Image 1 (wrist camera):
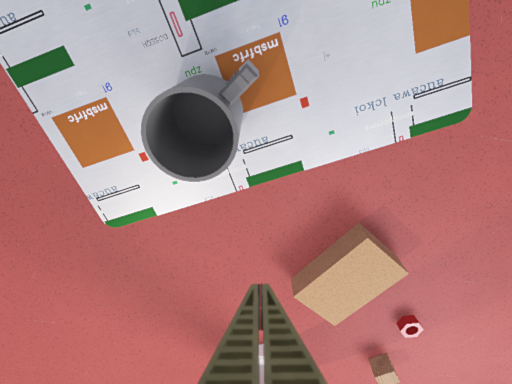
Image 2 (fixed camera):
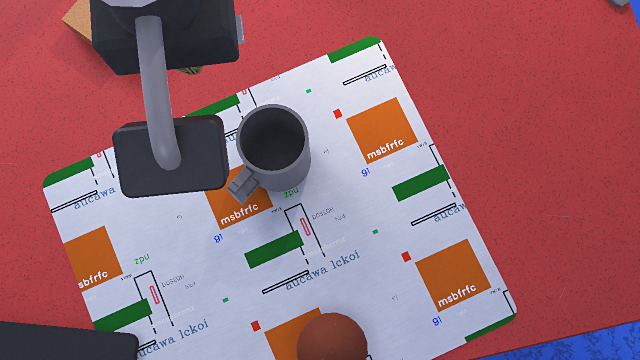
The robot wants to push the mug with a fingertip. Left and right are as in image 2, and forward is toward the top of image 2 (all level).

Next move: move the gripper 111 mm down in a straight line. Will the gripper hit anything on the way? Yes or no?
No
